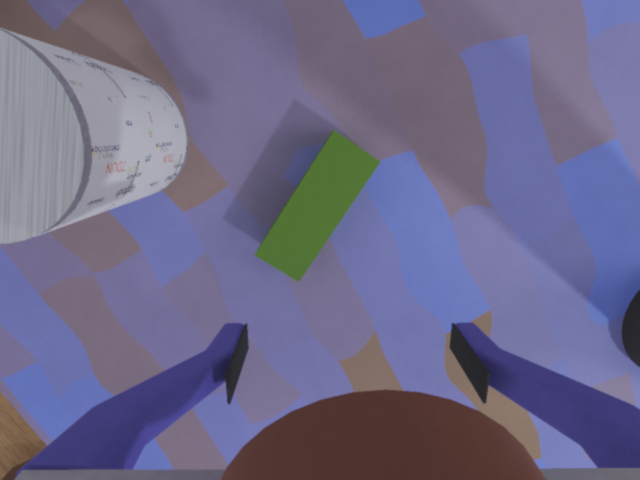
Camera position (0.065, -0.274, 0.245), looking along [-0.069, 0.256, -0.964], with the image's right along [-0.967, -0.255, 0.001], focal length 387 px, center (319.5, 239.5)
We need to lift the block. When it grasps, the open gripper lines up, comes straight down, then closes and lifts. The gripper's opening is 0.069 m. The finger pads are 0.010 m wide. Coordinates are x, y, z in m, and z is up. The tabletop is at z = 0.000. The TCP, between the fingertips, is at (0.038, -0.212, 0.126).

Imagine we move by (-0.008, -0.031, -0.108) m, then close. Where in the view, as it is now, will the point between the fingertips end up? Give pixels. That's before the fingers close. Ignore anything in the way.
(362, 200)

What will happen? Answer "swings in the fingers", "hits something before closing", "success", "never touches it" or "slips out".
hits something before closing

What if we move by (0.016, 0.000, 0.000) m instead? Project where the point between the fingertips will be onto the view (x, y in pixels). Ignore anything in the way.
(304, 325)
